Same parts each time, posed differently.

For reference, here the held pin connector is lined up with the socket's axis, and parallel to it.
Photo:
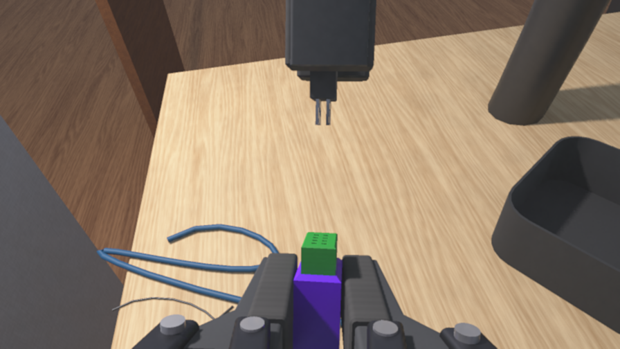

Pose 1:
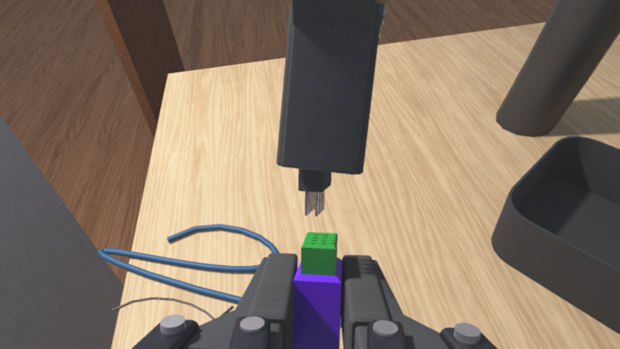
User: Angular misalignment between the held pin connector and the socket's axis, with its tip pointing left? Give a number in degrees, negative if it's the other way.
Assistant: 0
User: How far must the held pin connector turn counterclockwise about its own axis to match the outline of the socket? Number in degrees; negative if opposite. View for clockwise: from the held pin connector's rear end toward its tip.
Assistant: 8
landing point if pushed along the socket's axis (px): (314, 239)
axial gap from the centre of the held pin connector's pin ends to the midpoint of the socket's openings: 7 mm

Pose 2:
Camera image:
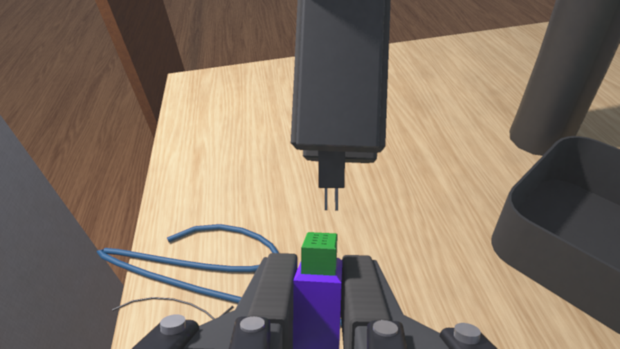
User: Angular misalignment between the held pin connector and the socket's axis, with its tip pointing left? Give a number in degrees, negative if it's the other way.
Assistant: -1
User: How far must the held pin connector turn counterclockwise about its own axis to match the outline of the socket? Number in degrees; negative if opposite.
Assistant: -4
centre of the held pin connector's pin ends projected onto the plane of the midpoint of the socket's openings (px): (330, 242)
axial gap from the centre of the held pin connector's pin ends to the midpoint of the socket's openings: 10 mm

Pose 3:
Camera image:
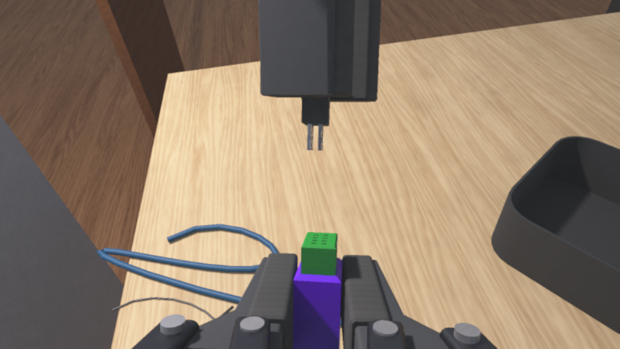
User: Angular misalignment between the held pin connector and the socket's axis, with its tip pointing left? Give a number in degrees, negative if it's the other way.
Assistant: 0
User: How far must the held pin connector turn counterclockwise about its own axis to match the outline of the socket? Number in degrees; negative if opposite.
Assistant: -1
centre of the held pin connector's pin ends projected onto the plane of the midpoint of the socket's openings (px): (313, 242)
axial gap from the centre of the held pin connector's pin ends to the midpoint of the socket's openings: 23 mm

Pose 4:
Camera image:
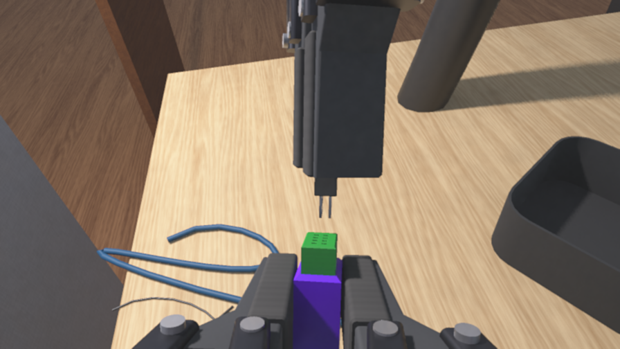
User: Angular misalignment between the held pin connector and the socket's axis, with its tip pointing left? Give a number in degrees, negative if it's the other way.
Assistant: 0
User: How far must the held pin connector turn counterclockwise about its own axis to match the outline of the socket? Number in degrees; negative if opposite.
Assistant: -2
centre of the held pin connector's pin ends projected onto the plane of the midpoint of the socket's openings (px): (325, 230)
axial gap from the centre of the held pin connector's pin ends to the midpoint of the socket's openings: 4 mm

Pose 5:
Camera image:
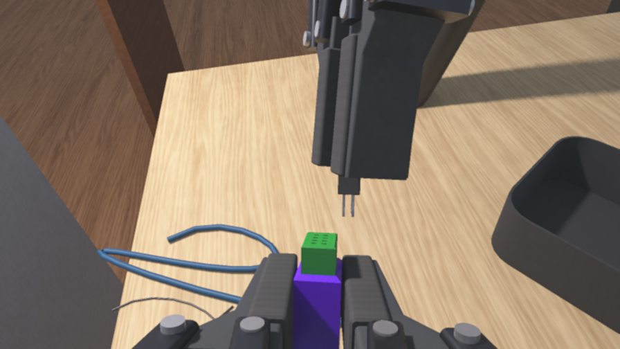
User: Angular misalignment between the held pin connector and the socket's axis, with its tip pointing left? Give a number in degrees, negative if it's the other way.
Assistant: 0
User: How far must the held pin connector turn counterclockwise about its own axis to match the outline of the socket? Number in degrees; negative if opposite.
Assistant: -1
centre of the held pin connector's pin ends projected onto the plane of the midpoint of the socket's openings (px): (347, 229)
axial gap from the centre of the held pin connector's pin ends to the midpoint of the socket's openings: 4 mm
